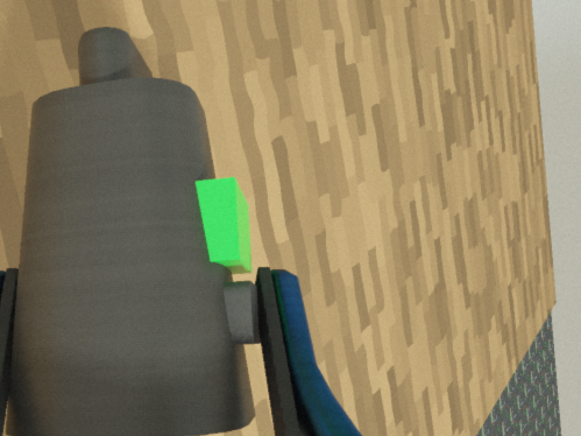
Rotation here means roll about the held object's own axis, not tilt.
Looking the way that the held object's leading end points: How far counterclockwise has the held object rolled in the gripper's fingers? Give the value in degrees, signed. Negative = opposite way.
14.6

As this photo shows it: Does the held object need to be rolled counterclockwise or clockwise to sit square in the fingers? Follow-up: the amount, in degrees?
clockwise, 14.6 deg
